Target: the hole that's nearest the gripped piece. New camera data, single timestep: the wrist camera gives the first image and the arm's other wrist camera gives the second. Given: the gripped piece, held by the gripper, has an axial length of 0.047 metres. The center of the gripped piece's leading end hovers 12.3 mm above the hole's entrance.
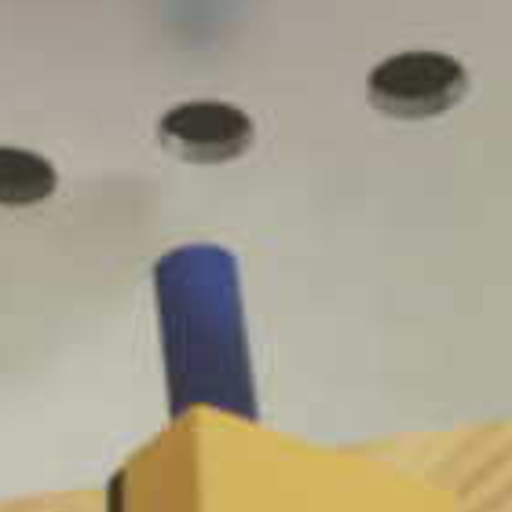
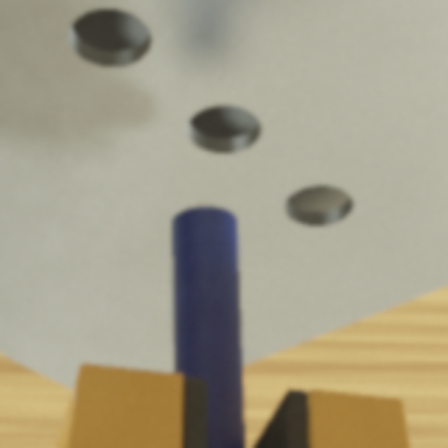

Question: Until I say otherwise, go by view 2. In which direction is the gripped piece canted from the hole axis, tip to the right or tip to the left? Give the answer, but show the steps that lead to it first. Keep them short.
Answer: Tip at [204, 222]
20 mm back along its center line: [209, 401]
If it were straight, that would be at [203, 392]
The difference has a component of 5.6 px to the right
At about 10.2 px/mm, that's 5.6 / 10.2 = 0.5 mm
Its rear end leans asin(0.5 / 20) = 1° that way, so its tip points to the left
Answer: left

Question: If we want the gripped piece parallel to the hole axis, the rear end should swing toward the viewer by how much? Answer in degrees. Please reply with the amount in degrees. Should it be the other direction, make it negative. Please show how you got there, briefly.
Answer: If it were straight, the gripped piece would be seen about 55° from end-on
It's seen about 61° from end-on
Its rear end leans 61 - 55 = 6° away from the viewer, so its tip points toward the viewer
Answer: 6

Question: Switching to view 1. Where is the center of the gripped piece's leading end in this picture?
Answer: [195, 268]

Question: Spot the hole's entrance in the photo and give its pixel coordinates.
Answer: [205, 133]

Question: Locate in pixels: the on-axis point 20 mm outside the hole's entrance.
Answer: [204, 337]

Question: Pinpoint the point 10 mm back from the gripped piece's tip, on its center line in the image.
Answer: [208, 374]

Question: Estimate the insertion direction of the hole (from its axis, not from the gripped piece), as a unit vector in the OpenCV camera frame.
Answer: [0.00, -0.90, 0.44]

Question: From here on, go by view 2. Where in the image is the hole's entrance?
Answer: [224, 130]

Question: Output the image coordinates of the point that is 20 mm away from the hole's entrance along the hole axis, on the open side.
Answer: [224, 286]

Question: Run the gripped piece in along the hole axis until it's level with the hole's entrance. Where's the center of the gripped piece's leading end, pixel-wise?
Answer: [205, 129]

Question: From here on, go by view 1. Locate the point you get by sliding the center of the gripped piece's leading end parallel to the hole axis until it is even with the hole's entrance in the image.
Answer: [195, 147]

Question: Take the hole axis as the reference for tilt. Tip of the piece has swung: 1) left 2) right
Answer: 1
